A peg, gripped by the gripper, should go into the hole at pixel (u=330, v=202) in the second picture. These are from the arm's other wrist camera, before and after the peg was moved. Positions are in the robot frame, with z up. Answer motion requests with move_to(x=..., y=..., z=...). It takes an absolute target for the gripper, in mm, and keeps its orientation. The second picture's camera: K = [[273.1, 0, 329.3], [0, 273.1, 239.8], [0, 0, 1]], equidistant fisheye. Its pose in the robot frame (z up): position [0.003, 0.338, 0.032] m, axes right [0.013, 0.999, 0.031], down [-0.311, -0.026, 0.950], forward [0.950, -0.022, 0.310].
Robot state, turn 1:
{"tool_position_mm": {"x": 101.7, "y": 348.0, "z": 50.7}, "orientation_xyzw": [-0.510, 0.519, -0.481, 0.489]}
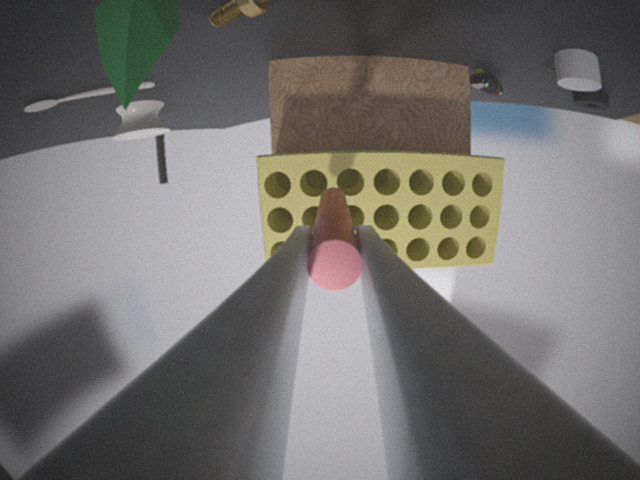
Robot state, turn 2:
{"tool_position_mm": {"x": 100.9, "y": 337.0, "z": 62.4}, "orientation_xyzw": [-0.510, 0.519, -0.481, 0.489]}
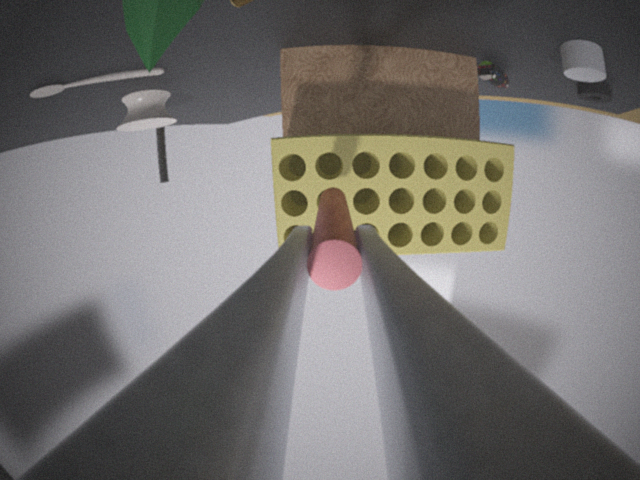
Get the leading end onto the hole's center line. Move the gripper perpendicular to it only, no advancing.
move_to(x=100.9, y=334.8, z=68.0)
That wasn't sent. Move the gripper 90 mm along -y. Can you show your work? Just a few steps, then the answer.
Now at {"x": 100.9, "y": 337.0, "z": 62.4}
Move by {"x": 0.0, "y": -90.0, "z": 0.0}
x: 100.9 + 0.0 = 100.9
y: 337.0 - 90.0 = 247.0
z: 62.4 + 0.0 = 62.4
So: move_to(x=100.9, y=247.0, z=62.4)
